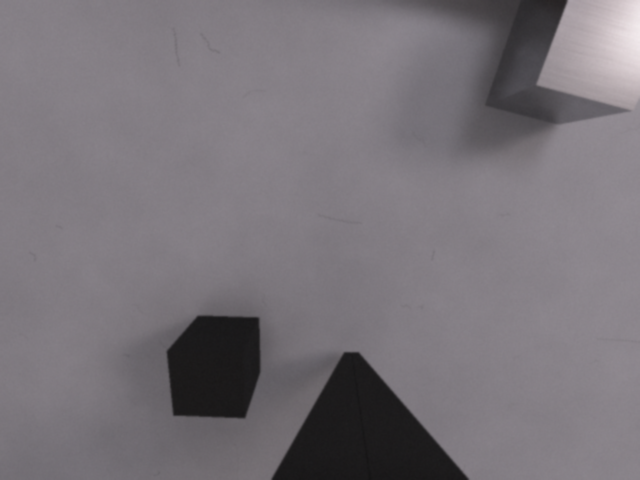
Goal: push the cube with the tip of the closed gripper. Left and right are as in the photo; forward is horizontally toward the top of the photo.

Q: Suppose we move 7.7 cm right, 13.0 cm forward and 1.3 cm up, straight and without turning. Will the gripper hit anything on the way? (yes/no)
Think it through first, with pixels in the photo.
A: Path of the gripper's tip: (351, 356) to (611, 13)
Height above the table: 0.6 cm to 1.9 cm
After 11.7 cm, a finger hits the hammer at (592, 97).
Answer: yes

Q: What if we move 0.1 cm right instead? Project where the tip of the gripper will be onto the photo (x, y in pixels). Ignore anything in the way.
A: (353, 356)

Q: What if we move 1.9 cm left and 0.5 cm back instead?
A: (310, 365)
